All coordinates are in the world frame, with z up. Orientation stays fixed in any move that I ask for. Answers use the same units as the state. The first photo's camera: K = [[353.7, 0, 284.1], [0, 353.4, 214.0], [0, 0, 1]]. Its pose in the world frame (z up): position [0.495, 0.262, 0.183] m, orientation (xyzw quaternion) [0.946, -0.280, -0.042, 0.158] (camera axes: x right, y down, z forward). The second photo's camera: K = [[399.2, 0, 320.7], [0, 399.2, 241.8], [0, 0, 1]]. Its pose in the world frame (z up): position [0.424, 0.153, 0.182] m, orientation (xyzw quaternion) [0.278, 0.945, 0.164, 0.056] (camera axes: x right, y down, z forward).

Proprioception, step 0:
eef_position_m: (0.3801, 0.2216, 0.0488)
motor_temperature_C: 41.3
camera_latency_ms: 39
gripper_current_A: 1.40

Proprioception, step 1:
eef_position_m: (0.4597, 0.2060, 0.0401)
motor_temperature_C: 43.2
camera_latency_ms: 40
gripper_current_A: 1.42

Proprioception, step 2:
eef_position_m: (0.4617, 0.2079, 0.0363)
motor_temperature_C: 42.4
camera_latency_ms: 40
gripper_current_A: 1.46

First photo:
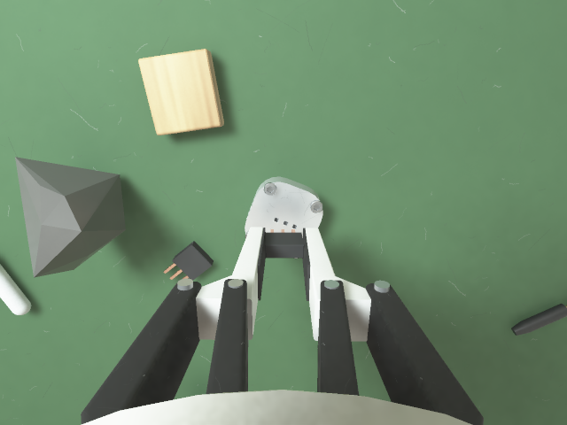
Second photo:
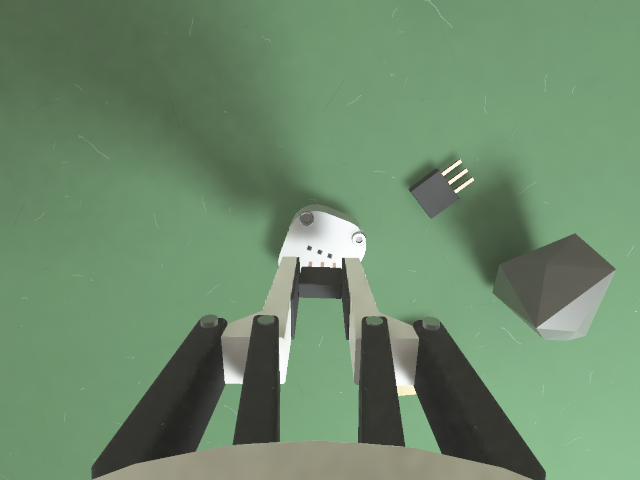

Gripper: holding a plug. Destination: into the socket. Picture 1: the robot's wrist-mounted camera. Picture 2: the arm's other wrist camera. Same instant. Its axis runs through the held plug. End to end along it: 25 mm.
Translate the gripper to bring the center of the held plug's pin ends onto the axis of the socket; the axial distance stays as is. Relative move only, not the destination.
(0.0009, -0.0013, 0.0000)
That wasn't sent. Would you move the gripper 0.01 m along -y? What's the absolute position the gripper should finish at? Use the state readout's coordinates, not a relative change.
(0.4617, 0.1979, 0.0363)
